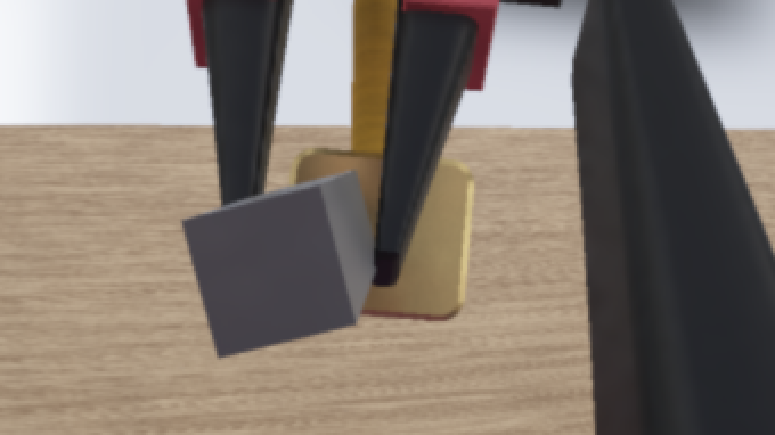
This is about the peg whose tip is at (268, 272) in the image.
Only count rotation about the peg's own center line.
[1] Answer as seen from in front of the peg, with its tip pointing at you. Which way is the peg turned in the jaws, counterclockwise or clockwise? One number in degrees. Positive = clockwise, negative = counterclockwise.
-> -19.5
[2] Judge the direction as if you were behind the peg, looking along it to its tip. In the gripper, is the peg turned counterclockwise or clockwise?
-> clockwise
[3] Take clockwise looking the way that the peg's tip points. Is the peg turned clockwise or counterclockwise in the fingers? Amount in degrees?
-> 19.5° clockwise
